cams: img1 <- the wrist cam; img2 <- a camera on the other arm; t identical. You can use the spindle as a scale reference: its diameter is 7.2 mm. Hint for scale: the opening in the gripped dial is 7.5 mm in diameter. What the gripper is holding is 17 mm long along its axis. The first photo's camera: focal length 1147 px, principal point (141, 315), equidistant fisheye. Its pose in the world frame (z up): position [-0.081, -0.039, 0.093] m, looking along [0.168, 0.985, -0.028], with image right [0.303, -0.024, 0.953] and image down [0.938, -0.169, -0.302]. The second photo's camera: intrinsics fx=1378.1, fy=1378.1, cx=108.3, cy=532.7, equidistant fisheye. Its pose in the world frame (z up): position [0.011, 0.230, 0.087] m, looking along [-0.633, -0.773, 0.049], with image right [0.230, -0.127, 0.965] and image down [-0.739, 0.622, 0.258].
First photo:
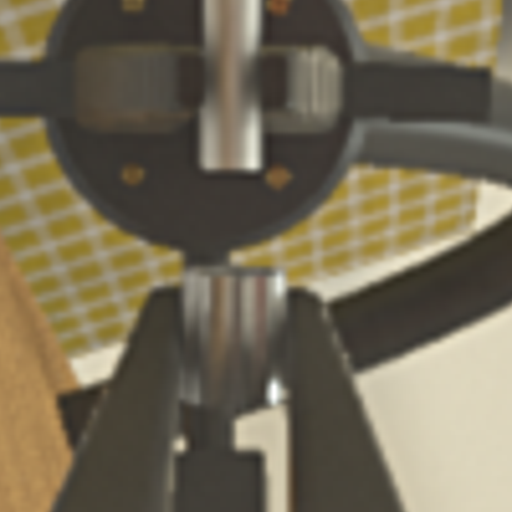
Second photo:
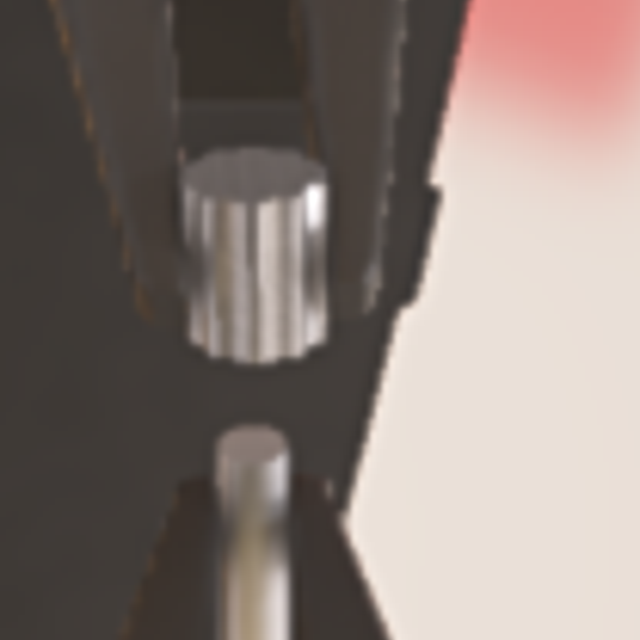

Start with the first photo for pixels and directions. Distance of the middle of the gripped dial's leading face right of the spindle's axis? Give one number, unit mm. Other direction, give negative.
0.7
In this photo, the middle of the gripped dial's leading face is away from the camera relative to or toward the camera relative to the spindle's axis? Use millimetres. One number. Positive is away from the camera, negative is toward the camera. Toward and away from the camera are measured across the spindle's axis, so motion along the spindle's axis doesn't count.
-1.5
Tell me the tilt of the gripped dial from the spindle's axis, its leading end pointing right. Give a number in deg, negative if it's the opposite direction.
0
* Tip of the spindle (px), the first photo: (230, 167)
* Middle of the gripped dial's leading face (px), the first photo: (234, 270)
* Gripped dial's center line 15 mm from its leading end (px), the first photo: (232, 382)
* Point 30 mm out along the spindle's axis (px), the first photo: (226, 390)
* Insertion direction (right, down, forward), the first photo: [0.00, -0.99, -0.17]
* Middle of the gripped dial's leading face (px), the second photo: (256, 327)
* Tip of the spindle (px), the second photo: (252, 445)
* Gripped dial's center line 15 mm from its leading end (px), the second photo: (253, 192)
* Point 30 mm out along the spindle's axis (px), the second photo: (246, 184)
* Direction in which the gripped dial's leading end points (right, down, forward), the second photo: [0.08, 0.78, 0.62]
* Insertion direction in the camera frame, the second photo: [0.08, 0.78, 0.62]
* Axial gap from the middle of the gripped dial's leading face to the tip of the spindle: 13.5 mm
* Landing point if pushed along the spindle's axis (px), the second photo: (258, 437)
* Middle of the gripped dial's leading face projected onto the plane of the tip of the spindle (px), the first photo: (235, 168)
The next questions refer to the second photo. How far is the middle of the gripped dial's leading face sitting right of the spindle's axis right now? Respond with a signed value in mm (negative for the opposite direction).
0.6
